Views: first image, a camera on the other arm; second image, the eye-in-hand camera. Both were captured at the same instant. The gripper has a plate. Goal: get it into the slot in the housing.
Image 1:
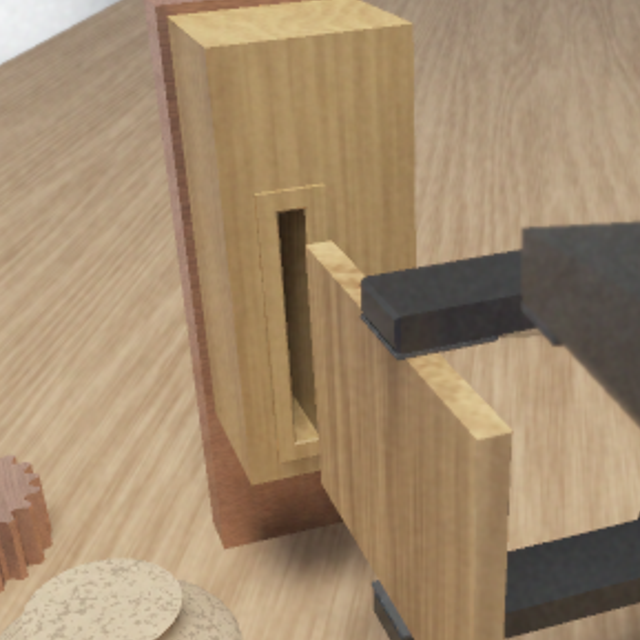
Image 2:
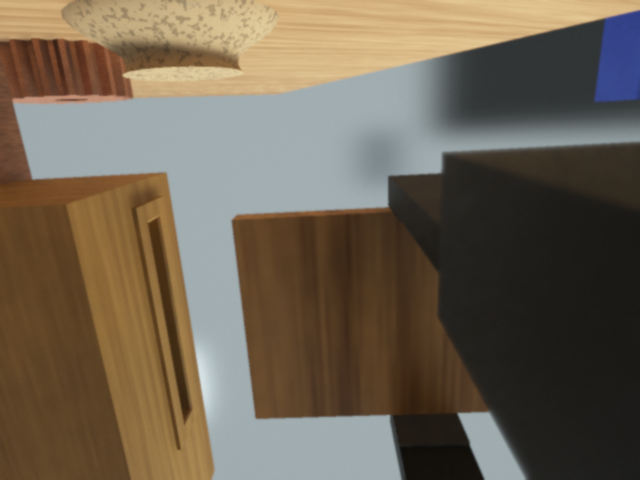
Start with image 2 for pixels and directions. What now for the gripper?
It's lined up and straight, so push it straight in.
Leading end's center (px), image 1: (326, 369)
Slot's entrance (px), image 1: (300, 332)
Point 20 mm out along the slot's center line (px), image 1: (326, 367)
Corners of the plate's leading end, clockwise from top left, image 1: (305, 244), (331, 240), (344, 477), (321, 483)
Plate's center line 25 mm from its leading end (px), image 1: (363, 420)
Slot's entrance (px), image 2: (172, 325)
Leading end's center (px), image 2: (246, 322)
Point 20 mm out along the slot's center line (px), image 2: (243, 322)
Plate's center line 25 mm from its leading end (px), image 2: (336, 318)
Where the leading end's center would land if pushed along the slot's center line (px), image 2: (172, 324)
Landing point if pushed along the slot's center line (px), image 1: (299, 332)
